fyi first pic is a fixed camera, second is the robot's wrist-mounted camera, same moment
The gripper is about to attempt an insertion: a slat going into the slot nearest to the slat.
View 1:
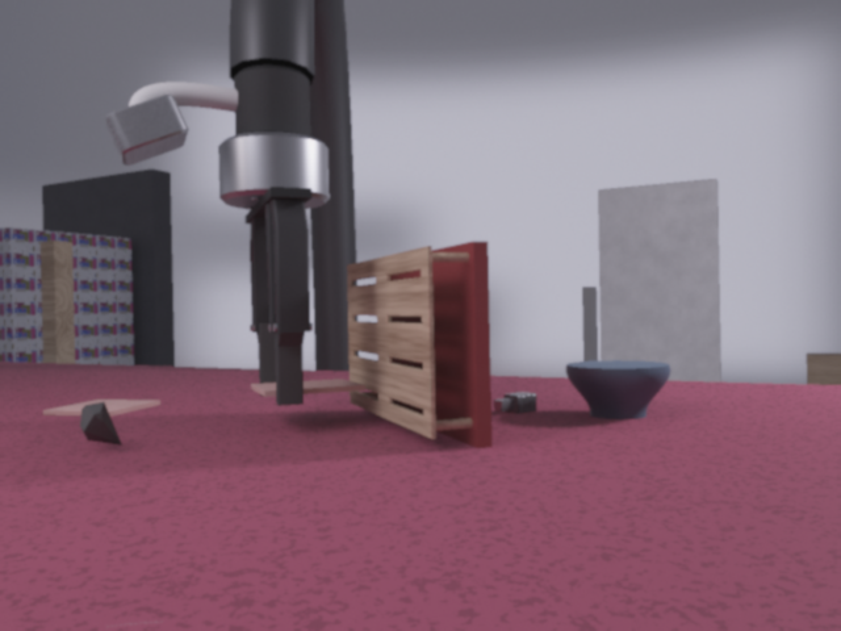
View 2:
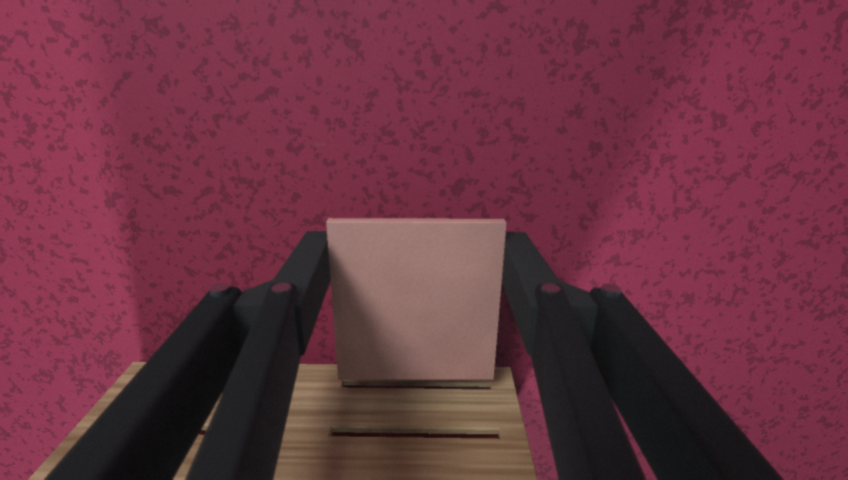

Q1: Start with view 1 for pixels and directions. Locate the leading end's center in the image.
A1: [353, 384]

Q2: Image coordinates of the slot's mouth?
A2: [364, 392]

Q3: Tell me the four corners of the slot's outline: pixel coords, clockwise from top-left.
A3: [353, 385], [378, 394], [378, 400], [353, 390]

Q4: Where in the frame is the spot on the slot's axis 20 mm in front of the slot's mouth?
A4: [335, 394]

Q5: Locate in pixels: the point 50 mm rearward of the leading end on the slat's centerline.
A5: [276, 389]

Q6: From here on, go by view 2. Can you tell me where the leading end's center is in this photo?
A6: [415, 377]

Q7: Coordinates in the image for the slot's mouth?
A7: [416, 384]

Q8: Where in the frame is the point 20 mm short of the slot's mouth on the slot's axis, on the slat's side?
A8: [417, 340]

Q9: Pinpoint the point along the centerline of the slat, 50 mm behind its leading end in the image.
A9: [416, 253]

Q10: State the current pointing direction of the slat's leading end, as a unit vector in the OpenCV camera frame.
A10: [-0.01, 0.92, 0.39]

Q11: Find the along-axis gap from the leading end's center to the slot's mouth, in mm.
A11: 8.0 mm

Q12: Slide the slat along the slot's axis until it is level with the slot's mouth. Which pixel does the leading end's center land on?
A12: [415, 394]

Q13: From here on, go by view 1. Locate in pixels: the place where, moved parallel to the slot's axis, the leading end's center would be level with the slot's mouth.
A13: [364, 383]

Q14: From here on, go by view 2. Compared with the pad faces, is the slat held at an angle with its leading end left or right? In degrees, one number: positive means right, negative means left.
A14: 0

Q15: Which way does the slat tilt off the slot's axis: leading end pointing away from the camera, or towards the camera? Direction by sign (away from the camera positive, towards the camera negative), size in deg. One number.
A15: 0

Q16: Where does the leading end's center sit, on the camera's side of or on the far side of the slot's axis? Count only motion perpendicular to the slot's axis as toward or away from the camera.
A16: camera's side

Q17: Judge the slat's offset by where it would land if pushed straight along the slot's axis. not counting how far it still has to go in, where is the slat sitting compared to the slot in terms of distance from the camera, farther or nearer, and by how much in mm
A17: nearer, 5.7 mm

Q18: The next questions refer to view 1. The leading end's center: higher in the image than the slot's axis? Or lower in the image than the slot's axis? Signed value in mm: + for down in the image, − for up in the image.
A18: -5.6

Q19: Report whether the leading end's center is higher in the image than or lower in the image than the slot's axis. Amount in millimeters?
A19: higher, 5.6 mm

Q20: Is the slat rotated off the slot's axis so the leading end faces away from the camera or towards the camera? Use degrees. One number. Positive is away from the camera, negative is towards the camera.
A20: 0
